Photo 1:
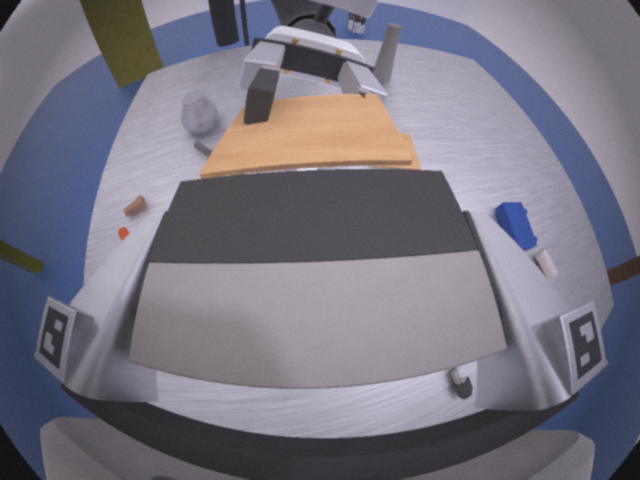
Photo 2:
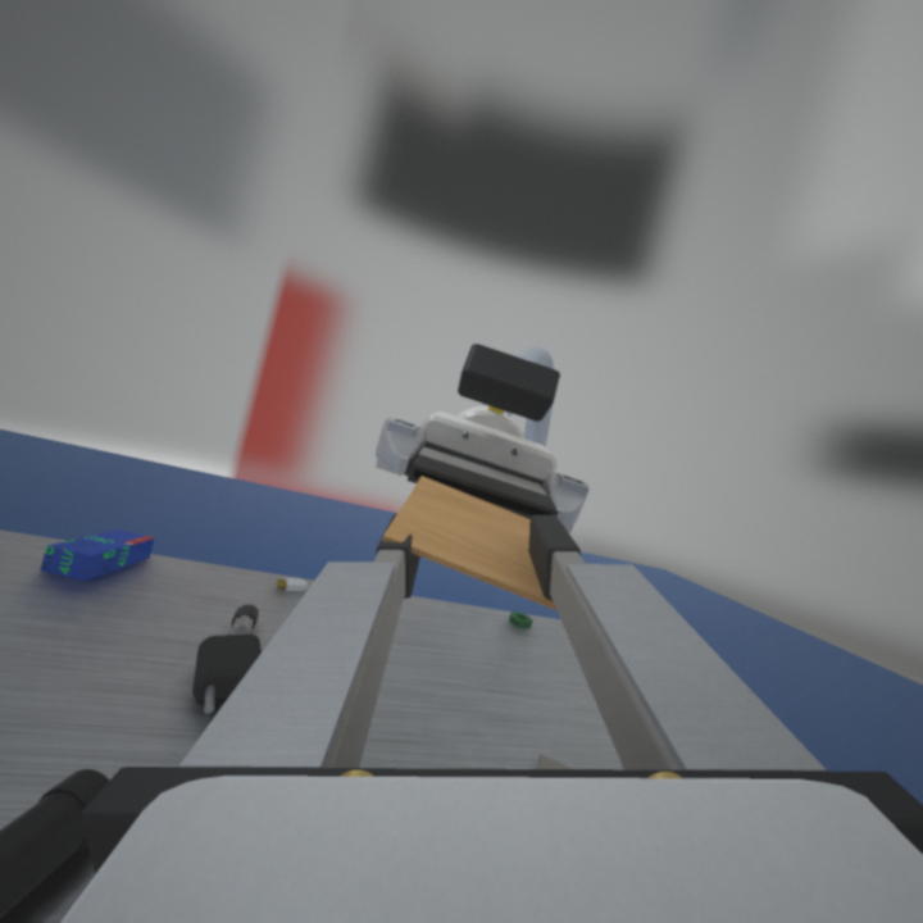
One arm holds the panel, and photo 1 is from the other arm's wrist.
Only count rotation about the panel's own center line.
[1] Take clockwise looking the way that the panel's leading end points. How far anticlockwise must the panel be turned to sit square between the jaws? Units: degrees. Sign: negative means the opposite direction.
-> 21
